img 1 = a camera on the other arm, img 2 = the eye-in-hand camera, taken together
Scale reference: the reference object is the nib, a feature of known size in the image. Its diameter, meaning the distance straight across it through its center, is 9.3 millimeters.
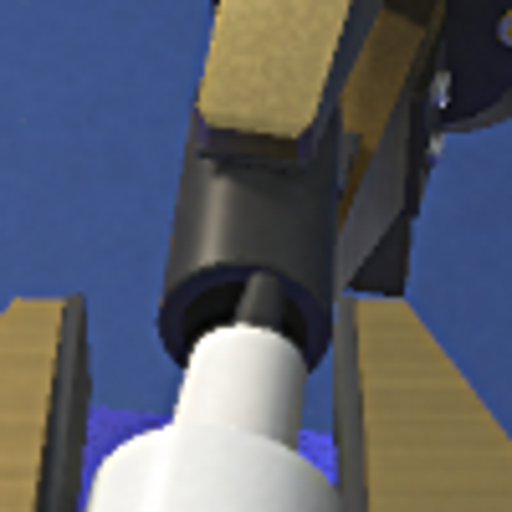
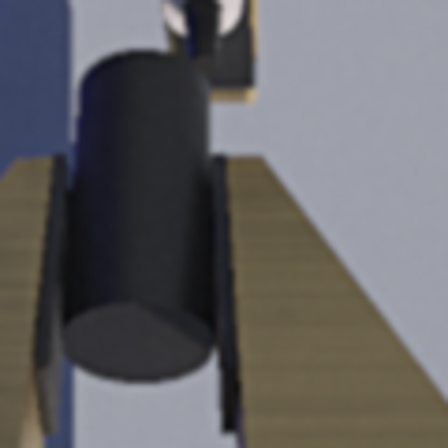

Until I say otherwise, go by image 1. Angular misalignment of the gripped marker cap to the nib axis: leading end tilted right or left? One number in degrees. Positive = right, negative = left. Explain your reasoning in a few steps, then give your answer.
Leading end at [244, 330]
20 mm back along its center line: [259, 179]
If it were straight, that would be at [276, 178]
The difference has a component of 15.5 px left
At about 11.39 px/mm, that's 15.5 / 11.39 = 1.4 mm
Its tail end leans asin(1.4 / 20) = 4° that way, so its leading end points right
=> 4
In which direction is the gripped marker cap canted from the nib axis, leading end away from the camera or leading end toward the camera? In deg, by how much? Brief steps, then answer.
Leading end at [244, 330]
20 mm back along its center line: [259, 179]
If it were straight, that would be at [276, 178]
The difference has a component of 3.9 px away from the camera
At about 8.99 px/mm, that's 3.9 / 8.99 = 0.4 mm
Its tail end leans asin(0.4 / 20) = 1° that way, so its leading end points toward the camera
=> toward, 1 degree
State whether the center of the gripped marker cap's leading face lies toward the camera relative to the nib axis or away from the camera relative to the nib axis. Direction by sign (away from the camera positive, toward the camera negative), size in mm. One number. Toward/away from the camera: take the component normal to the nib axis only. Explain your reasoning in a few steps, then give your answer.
Image 1: leading end at [244, 330], nib at [265, 287]
Image 2: leading end at [143, 92], nib at [204, 65]
Let g be the gap along the axis, d the offset away from image 1's camera, and s the offset to the right in image 1
s ≈ -0.9 mm
In image 1 it looks -3.7 mm out along the axis: 0.66 g - 0.75 d = -3.7
In image 2 it looks -6.4 mm across the axis (right is positive): -0.99 d - 0.11 s = -6.4
Solving: g = 1.9 mm, d = 6.6 mm
=> 6.6
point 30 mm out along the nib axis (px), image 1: [309, 68]
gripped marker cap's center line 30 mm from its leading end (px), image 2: [138, 341]
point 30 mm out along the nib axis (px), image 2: [212, 297]
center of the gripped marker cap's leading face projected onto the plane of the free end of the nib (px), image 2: [143, 79]
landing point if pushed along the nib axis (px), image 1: [240, 346]
